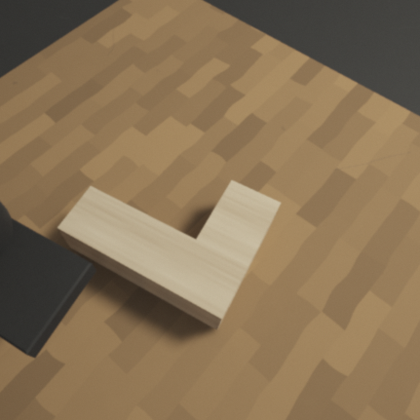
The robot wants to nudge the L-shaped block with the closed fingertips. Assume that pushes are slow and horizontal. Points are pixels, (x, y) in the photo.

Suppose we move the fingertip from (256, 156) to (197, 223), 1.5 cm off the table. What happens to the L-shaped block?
It slides along with almost no turn.
